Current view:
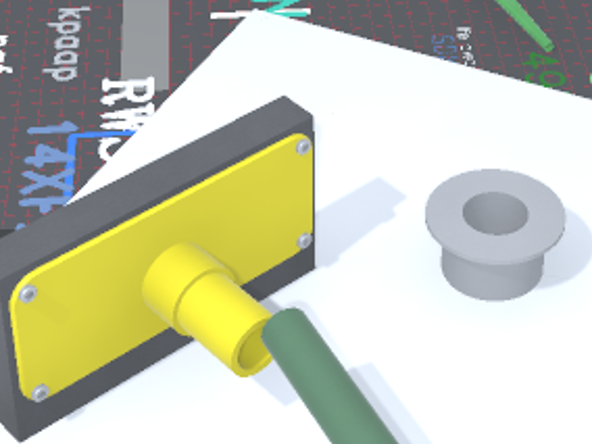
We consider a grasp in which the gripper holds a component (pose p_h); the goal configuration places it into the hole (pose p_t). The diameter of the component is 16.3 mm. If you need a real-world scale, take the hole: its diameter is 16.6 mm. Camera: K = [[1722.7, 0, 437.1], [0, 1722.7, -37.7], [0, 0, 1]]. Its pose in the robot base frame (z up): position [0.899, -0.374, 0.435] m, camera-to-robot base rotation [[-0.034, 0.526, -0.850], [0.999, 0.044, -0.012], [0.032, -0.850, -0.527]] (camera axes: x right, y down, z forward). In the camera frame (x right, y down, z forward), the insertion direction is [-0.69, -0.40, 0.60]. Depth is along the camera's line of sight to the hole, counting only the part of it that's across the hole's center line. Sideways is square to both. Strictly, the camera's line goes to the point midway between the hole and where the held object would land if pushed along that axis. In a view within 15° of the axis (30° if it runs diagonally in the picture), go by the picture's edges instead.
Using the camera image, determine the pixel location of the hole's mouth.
[258, 347]
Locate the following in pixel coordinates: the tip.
[284, 328]
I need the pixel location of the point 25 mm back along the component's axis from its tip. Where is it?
[318, 378]
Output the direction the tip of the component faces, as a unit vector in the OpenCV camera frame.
[-0.50, -0.46, 0.74]
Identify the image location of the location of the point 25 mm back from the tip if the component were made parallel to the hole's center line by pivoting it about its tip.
[335, 370]
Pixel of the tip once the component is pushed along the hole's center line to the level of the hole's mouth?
[277, 322]
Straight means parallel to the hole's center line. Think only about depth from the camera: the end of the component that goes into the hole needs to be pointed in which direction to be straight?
Toward the camera
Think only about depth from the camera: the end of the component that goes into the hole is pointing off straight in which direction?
Away from the camera
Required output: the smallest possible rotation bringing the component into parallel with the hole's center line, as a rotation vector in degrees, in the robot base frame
[-1, 1, 14]
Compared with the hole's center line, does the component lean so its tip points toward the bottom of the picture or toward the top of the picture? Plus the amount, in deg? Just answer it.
Up, 11.3°
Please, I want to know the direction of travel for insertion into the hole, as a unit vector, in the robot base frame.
[-0.70, -0.72, 0.00]
